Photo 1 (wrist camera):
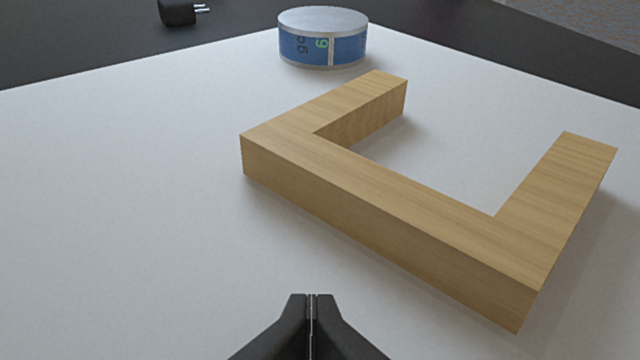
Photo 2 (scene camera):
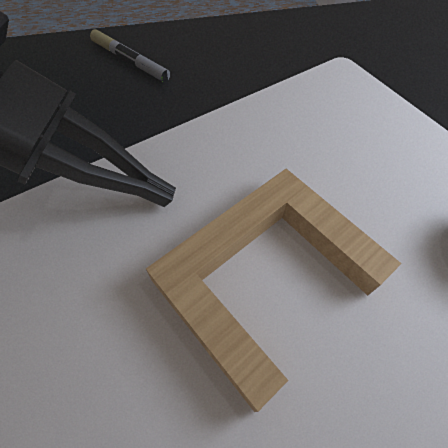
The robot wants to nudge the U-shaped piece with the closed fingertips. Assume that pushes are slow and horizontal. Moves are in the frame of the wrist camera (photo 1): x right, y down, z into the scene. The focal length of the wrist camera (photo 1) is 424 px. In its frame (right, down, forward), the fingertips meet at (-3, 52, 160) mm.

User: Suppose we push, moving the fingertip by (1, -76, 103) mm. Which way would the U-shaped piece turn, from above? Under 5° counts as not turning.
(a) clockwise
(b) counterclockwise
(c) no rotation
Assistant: a

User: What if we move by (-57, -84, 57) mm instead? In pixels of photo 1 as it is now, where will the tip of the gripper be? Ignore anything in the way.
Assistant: (202, 116)

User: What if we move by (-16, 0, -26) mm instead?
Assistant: (257, 343)

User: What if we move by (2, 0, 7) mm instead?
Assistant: (315, 310)

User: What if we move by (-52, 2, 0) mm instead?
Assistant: (174, 322)
